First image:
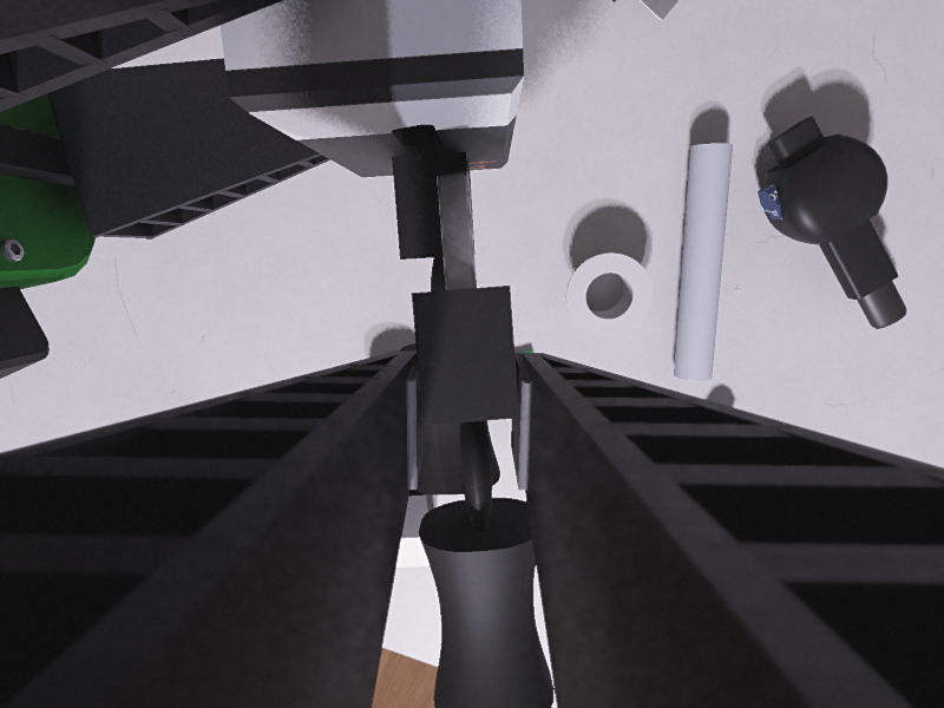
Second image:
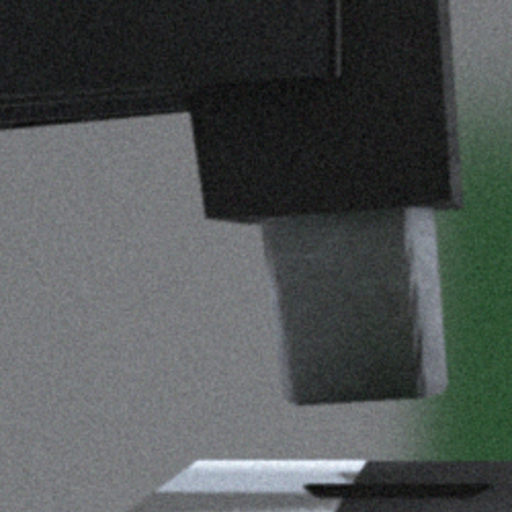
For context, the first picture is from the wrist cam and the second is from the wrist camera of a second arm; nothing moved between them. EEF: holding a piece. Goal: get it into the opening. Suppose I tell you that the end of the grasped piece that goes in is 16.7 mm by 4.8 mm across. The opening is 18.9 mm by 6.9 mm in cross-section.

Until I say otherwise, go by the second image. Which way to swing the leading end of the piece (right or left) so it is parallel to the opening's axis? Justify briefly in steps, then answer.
Leading end at (362, 399)
20 mm back along its center line: (339, 180)
If it were straight, that would be at (352, 180)
The difference has a component of 13.4 px left
At about 10.92 px/mm, that's 13.4 / 10.92 = 1.2 mm
Its rear end leans asin(1.2 / 20) = 3° that way, so its leading end points right
Final answer: Left
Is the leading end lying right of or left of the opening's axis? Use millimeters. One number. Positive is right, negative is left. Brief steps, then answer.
Leading end at (362, 399), opening at (396, 490)
Gap along the axis ≈ 7.9 mm
Pushed straight in, it lands at (365, 478)
Its miss has a component of 29.7 px left
Scale that way ≈ 10.16 px/mm
Offset = 29.7 / 10.16 = 2.9 mm
Final answer: -2.9
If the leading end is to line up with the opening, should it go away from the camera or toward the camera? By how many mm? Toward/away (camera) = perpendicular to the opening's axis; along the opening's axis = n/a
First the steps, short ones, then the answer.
The second image: leading end at (362, 399), opening at (396, 490)
The first image: leading end at (453, 182), opening at (417, 137)
Let g be the gap along the axis, d the offset away from the second image's camera, and s the offset to the right in the second image
s ≈ -2.9 mm
In the second image it looks 9.0 mm out along the axis: 0.97 g + 0.23 d = 9.0
In the first image it looks 5.2 mm across the axis (right is positive): 0.97 d + 0.23 s = 5.2
Solving: g = 7.8 mm, d = 6.0 mm
Final answer: Toward, 6.0 mm
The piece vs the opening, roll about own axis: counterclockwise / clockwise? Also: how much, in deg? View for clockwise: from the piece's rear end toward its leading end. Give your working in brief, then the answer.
Across its leading end, its midline runs from (285, 404) to (440, 394)
Matched to the opening, that would run from (284, 404) to (440, 394)
So it's rolled about 2° clockwise
Final answer: Clockwise, 2°
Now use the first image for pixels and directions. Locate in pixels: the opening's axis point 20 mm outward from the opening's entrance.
(426, 260)
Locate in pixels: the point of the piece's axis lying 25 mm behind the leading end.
(465, 336)
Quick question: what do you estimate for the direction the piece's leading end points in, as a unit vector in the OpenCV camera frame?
[-0.08, -0.99, -0.11]
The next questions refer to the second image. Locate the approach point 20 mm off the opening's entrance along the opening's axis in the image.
(388, 271)
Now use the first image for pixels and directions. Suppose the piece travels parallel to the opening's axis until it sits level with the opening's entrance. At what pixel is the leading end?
(450, 130)
